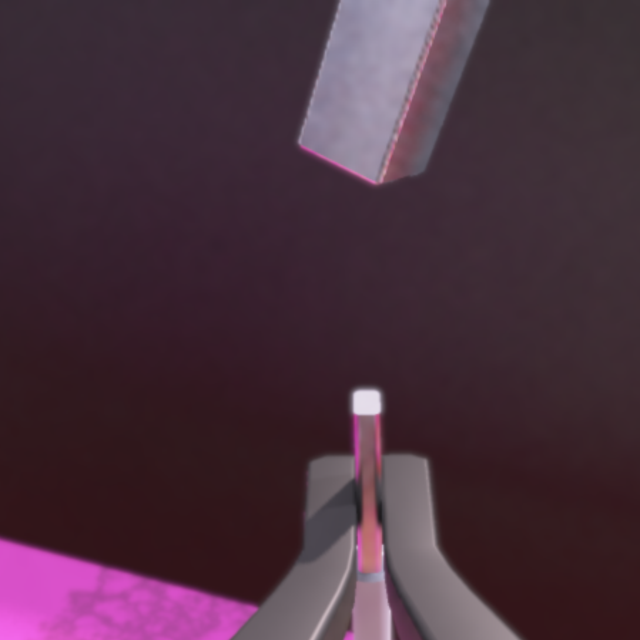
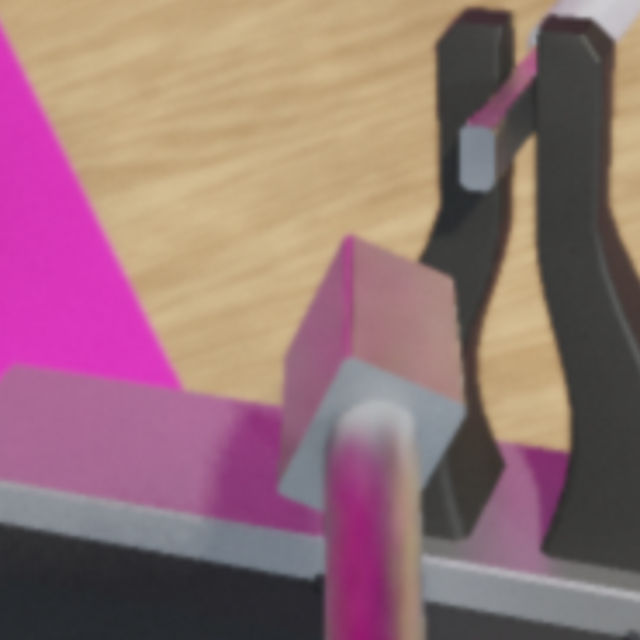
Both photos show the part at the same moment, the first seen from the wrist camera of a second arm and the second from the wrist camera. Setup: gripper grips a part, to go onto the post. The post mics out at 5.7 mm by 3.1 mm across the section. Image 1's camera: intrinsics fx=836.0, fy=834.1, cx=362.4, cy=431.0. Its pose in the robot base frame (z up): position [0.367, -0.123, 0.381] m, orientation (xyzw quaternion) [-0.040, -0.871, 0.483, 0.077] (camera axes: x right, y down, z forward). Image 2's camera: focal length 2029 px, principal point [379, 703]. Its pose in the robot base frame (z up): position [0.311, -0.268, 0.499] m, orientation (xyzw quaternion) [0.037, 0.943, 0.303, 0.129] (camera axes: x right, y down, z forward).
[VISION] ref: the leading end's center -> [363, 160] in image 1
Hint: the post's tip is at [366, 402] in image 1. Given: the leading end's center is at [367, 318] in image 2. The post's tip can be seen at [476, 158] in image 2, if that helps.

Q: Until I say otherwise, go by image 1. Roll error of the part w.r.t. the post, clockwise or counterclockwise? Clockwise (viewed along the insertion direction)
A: clockwise

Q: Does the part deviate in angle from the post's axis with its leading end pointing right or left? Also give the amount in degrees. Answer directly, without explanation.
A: 20° left

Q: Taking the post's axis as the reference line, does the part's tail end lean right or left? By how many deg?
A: 20° right

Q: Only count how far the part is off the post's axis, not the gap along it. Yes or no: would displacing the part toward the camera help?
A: No

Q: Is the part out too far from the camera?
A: No

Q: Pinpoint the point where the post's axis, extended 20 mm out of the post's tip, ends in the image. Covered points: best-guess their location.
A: [363, 236]

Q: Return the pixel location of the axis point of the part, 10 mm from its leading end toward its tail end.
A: [398, 55]

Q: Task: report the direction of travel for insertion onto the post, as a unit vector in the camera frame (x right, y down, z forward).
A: [0.02, 0.85, 0.53]

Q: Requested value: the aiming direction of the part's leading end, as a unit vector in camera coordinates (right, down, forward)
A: [-0.33, 0.80, 0.51]

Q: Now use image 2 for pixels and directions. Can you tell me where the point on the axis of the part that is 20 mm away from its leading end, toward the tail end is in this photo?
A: [371, 453]

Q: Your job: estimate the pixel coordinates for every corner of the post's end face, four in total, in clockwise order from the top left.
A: [459, 124], [494, 128], [493, 192], [459, 188]

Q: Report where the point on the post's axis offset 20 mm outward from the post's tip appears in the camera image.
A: [401, 251]

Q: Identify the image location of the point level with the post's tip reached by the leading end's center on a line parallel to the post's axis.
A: [478, 179]

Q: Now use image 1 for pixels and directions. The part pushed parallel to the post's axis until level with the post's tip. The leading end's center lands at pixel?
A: [368, 410]

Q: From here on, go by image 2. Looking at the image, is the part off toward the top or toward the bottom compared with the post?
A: It's off toward the bottom of the image.

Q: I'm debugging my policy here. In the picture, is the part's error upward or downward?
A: Downward
